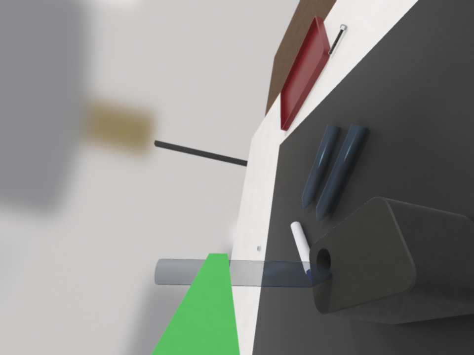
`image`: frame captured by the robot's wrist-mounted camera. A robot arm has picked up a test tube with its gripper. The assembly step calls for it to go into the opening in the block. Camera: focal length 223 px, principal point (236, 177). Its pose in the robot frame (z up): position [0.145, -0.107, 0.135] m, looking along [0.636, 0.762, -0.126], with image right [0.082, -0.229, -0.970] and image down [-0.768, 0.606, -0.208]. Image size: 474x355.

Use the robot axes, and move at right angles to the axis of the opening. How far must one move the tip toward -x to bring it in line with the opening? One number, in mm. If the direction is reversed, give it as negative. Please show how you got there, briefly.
Move toward the bottom of the picture ≈ -7.1 mm, along [-0.93, 0.36, 0.00]
Move further from the camera ≈ 9.6 mm, along [0.36, 0.93, 0.00]
x: -7.1 × -0.93 + 9.6 × 0.36 = 10.1 mm
So: -10.1

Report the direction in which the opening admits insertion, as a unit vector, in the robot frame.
[0.00, 0.00, -1.00]

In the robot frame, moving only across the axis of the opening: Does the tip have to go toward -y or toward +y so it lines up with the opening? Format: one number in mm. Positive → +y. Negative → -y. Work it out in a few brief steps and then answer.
Move toward the bottom of the picture ≈ -7.1 mm, along [-0.93, 0.36, 0.00]
Move further from the camera ≈ 9.6 mm, along [0.36, 0.93, 0.00]
y: -7.1 × 0.36 + 9.6 × 0.93 = 6.4 mm
So: +6.4

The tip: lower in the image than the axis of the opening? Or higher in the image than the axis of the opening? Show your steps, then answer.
Tip at (330, 274), opening at (323, 261)
Gap along the axis ≈ 0.6 mm
Pushed straight in, it lands at (331, 274)
Its miss has a component of 11.8 px toward the bottom of the picture
Scale that way ≈ 1.66 px/mm
Offset = 11.8 / 1.66 = 7.1 mm
So: Lower

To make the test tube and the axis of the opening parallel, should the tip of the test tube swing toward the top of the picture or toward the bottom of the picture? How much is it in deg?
Down, 8°

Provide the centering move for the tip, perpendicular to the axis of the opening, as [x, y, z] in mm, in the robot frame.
[10.1, 6.4, 0.0]

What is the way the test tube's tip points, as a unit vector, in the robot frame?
[0.07, -0.22, -0.97]

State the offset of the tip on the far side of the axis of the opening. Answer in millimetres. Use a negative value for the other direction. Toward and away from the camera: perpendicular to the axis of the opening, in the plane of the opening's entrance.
-9.6

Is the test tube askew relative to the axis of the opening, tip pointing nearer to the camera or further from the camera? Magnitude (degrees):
Nearer, 11°

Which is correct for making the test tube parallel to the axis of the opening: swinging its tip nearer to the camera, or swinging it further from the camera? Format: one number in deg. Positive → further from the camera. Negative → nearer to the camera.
+11

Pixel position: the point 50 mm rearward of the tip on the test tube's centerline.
(249, 273)

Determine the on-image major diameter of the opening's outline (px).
28 px

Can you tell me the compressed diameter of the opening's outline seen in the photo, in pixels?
14 px

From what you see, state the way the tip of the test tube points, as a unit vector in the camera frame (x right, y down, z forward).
[1.00, 0.02, 0.00]

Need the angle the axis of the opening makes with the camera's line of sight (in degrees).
59°

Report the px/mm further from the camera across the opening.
0.8

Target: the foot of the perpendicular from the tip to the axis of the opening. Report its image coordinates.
(322, 261)
